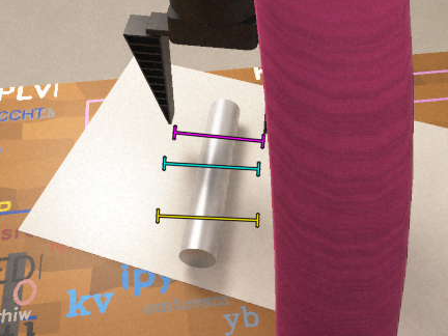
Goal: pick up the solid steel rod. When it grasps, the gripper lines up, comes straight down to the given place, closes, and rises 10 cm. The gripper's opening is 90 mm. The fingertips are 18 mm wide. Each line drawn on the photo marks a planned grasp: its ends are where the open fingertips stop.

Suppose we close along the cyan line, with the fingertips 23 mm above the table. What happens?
It slips out of the fingers as they lift.
